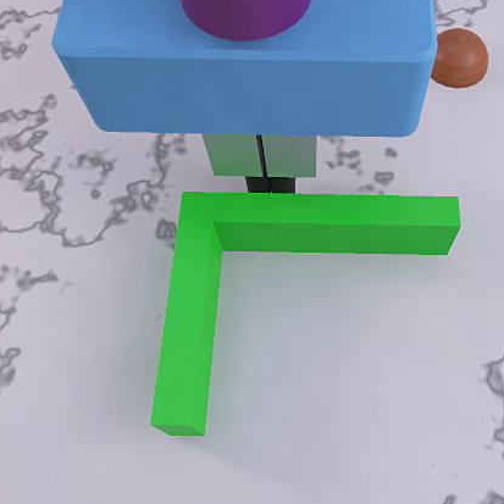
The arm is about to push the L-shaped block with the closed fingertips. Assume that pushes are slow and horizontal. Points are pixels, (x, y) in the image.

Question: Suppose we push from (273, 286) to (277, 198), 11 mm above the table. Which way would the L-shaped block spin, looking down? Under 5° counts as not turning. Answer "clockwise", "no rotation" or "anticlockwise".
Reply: no rotation
